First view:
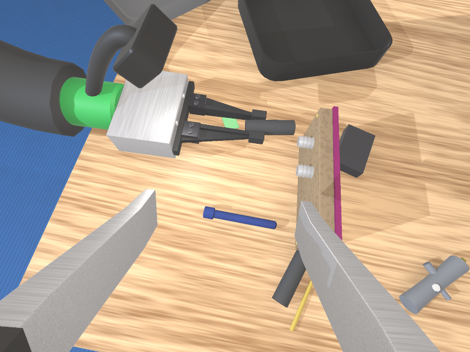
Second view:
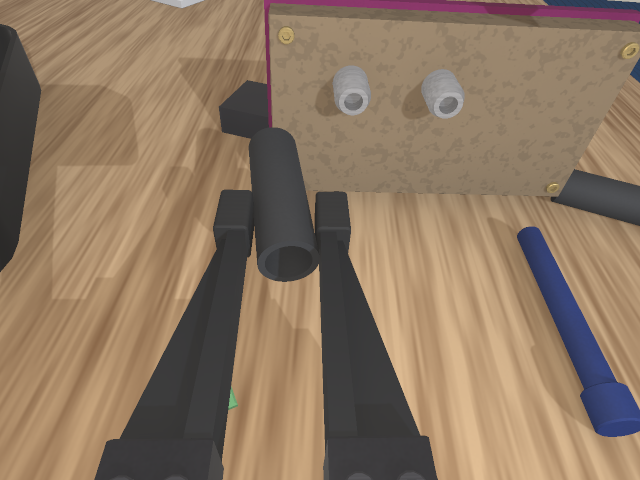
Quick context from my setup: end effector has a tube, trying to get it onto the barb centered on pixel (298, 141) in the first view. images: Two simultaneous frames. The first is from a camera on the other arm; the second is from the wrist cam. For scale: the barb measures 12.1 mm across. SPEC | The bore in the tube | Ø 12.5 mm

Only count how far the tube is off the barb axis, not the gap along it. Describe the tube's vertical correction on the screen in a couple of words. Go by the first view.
Move it down
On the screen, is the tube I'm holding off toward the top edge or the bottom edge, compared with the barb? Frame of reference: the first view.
top
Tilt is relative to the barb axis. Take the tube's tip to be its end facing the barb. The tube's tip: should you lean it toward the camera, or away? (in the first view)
toward
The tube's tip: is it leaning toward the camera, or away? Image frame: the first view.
away
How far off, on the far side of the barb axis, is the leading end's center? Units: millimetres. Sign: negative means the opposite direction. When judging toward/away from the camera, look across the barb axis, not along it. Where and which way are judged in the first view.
28.5
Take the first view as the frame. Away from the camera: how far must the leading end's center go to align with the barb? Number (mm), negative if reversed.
-28.5
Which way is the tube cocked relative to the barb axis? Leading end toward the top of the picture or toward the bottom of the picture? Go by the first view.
Up
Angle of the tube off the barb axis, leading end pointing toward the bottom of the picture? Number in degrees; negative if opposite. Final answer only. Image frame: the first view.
-7
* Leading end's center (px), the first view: (293, 127)
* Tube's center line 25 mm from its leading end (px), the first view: (270, 127)
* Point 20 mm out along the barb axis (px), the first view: (278, 138)
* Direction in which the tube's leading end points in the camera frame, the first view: [1.00, 0.00, 0.03]
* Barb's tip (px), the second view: (353, 101)
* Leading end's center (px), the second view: (272, 147)
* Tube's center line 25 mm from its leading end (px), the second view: (279, 194)
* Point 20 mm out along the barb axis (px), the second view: (359, 134)
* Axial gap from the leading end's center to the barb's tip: 1.2 mm
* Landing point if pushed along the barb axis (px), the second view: (272, 145)
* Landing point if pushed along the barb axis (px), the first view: (294, 127)
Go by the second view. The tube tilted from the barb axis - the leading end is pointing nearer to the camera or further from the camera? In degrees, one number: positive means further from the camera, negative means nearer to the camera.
-2
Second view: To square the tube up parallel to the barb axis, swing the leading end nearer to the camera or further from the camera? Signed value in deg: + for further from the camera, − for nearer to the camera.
2
